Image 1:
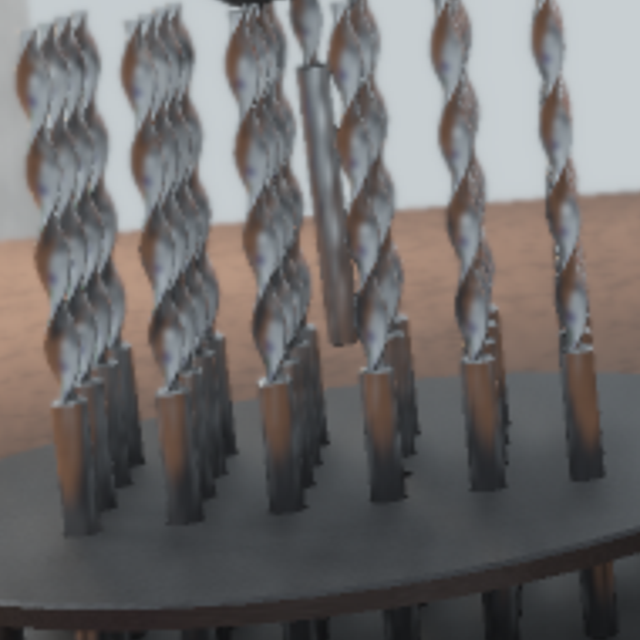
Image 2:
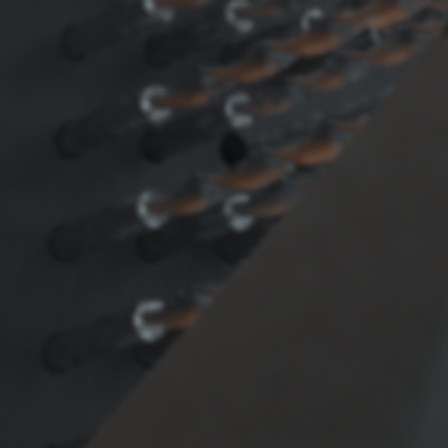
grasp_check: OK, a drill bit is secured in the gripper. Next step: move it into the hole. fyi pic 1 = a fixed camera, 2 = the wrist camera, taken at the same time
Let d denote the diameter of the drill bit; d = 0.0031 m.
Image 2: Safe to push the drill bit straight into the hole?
Not yet. Move the drill bit 1 mm toward the top of the picture and 8 mm further from the camera. Then slide it straight in.
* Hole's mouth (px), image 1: (394, 475)
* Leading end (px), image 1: (345, 343)
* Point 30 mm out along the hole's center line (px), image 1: (362, 158)
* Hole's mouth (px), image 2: (233, 150)
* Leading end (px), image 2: (259, 153)
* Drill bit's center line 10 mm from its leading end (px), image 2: (337, 125)
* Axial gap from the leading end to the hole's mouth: 12 mm
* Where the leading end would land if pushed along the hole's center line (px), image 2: (172, 187)
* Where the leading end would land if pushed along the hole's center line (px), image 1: (357, 463)
